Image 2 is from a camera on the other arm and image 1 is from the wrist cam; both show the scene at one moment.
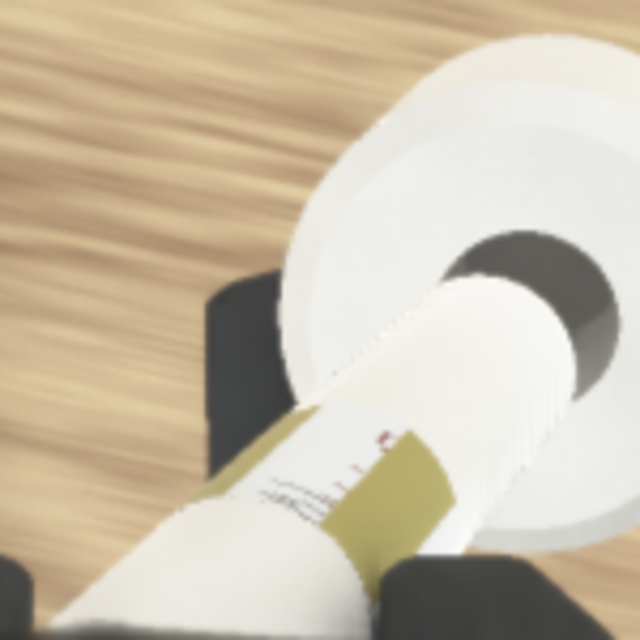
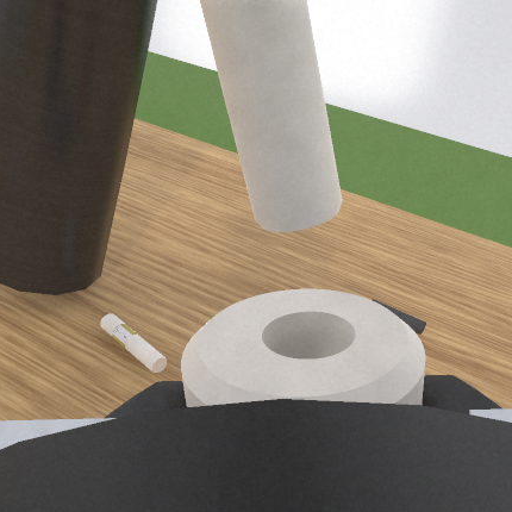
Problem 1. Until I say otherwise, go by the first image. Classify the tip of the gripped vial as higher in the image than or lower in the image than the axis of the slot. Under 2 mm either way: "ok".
ok

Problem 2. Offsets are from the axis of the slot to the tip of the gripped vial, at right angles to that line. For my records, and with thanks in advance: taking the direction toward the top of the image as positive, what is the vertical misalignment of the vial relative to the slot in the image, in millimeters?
+1.1 mm

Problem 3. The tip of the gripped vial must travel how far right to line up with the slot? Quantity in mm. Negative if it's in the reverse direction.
+1.1

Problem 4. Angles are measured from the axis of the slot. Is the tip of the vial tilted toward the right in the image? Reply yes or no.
yes

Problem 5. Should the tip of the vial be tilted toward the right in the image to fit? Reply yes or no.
no

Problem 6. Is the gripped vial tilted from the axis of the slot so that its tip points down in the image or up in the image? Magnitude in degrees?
up, 3°

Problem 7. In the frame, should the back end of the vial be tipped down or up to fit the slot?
up
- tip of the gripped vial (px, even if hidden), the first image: [488, 361]
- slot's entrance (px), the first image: [524, 323]
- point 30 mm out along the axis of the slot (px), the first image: [483, 451]
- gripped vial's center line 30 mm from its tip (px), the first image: [321, 541]
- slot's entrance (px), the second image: [308, 333]
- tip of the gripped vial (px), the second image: [299, 215]
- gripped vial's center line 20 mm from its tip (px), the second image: [260, 31]
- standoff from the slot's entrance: 15.3 mm
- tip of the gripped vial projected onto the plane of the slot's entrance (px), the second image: [303, 328]
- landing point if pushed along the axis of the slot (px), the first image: [508, 305]

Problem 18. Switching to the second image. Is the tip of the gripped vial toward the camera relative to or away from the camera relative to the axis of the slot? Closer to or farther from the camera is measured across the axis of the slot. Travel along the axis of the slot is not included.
away

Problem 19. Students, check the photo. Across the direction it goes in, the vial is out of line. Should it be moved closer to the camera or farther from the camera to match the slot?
Closer

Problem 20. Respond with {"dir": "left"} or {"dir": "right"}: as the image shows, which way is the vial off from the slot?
{"dir": "left"}

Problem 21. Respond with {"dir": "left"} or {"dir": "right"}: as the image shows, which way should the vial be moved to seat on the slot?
{"dir": "right"}
